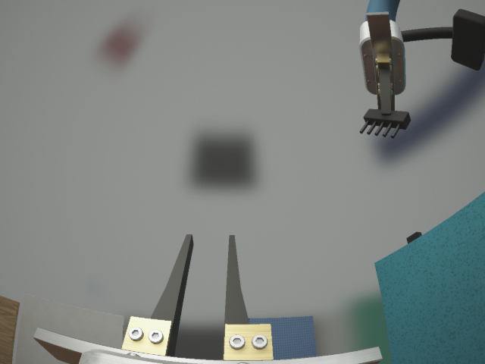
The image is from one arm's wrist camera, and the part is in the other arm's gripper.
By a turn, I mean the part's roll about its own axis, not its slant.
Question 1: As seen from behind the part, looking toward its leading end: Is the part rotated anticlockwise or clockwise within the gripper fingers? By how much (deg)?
clockwise, 19°
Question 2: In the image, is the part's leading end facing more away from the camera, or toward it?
toward
